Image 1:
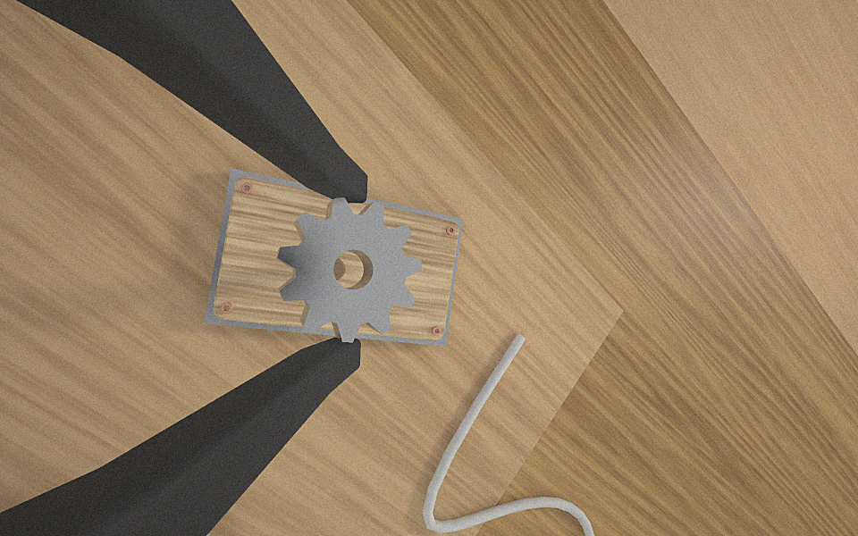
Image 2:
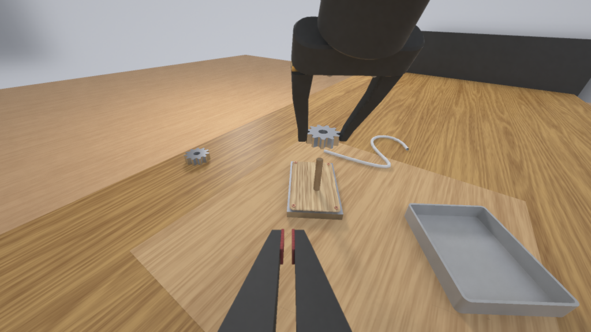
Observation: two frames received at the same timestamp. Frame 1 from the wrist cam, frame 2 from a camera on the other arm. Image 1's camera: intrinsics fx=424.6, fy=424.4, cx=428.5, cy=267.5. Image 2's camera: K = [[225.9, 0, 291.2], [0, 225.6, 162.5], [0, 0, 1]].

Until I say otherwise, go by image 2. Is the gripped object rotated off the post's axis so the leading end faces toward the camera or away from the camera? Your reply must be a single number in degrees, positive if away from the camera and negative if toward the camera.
0
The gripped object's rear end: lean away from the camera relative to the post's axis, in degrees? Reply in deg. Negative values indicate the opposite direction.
0
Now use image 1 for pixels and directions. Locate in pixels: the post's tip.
(333,269)
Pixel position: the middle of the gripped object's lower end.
(345,269)
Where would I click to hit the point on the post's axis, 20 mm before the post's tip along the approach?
(343,269)
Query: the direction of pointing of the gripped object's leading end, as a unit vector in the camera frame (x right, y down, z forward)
[-0.37, 0.00, 0.93]
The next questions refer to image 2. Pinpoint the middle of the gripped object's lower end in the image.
(322,141)
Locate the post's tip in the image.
(319,159)
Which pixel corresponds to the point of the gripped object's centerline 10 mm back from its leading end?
(322,133)
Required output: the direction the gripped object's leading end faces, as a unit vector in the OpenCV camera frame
[-0.03, 0.84, 0.54]
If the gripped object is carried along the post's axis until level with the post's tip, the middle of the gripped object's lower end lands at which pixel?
(319,159)
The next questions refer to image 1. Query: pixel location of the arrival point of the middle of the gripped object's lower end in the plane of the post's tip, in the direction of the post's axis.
(332,269)
